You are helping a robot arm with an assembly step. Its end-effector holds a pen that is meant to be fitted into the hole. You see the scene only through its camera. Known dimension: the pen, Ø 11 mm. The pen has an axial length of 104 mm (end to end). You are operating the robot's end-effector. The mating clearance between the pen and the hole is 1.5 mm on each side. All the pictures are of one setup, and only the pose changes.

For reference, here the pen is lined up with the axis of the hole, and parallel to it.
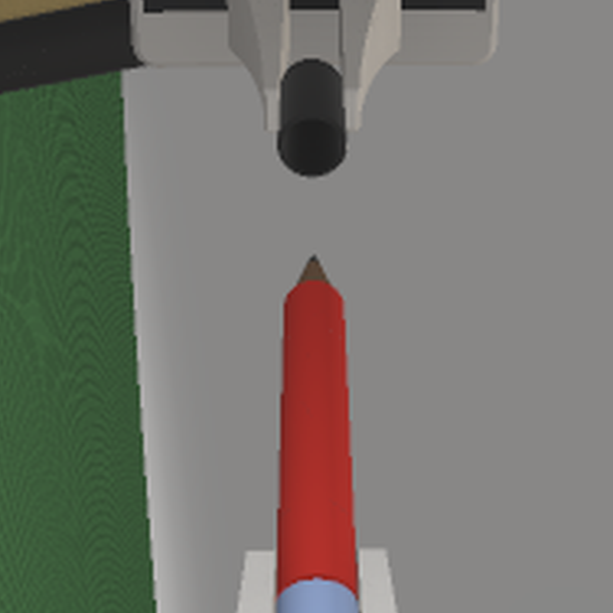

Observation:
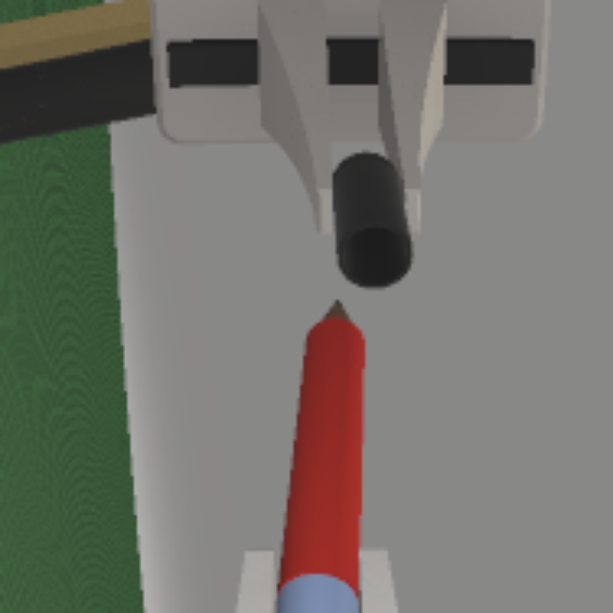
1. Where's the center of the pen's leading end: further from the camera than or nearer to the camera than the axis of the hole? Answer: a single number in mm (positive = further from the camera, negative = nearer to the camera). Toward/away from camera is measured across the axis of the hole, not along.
-1.3

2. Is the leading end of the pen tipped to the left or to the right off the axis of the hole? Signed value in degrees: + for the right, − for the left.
3

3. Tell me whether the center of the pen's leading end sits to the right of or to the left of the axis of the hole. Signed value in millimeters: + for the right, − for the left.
-8.6

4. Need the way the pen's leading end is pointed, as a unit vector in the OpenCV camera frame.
[0.05, -0.48, 0.88]

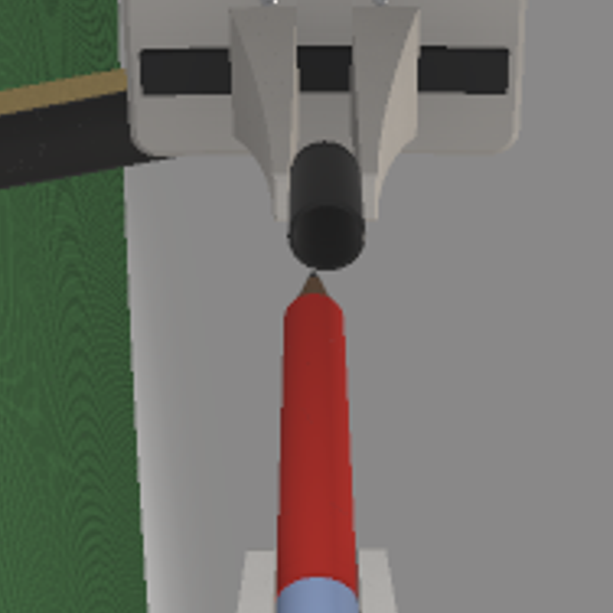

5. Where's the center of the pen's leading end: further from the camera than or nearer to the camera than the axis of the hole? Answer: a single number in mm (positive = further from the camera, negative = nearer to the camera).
0.4

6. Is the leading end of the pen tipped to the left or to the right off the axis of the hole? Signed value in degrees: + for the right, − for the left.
0

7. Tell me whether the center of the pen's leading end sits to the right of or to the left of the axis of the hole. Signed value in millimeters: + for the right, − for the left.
-2.9

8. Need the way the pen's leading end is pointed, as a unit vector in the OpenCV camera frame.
[0.00, -0.54, 0.84]

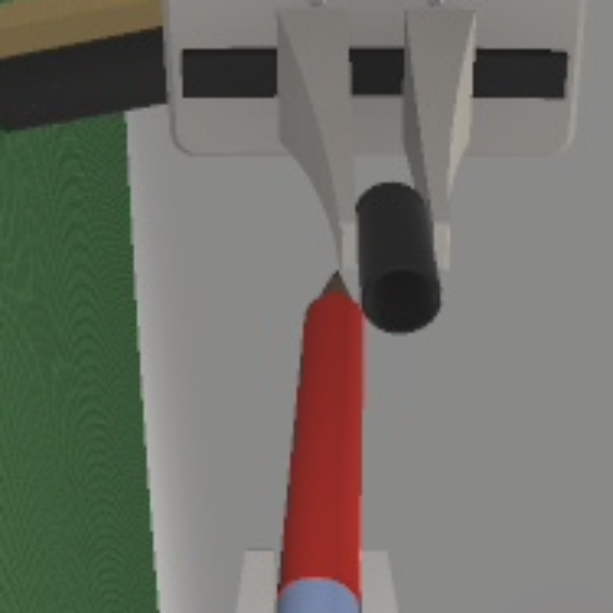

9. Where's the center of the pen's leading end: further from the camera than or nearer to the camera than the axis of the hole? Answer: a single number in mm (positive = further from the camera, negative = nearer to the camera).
-7.6

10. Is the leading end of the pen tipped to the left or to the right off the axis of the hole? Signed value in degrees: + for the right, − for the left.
3

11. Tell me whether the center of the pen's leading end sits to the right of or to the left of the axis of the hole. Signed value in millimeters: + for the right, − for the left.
-12.3

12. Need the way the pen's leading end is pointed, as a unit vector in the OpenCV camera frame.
[0.05, -0.54, 0.84]

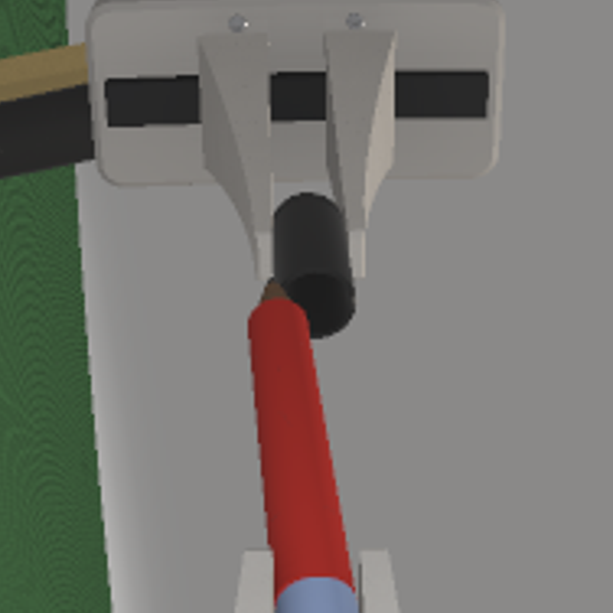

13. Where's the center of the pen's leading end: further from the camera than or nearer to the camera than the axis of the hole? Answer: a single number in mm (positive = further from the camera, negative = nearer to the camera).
-6.4

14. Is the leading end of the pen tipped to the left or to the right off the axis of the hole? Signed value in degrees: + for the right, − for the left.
-2

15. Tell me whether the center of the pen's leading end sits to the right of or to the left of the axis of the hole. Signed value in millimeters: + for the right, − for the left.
-8.4

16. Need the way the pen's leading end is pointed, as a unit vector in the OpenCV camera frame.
[-0.09, -0.53, 0.84]

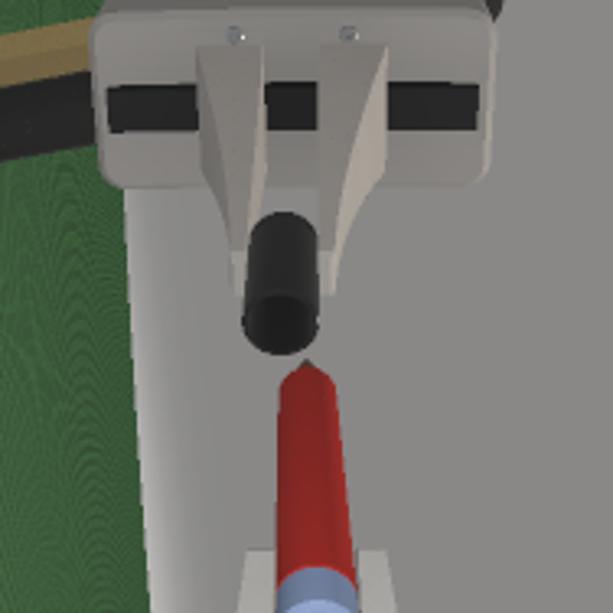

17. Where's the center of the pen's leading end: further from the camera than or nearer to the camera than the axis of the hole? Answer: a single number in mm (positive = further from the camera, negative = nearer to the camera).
1.7

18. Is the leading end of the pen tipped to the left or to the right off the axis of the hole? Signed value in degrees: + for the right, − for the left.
-1

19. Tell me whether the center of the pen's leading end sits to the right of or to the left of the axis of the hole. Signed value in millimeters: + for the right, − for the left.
5.4

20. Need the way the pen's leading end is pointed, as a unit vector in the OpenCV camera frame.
[-0.02, -0.35, 0.94]
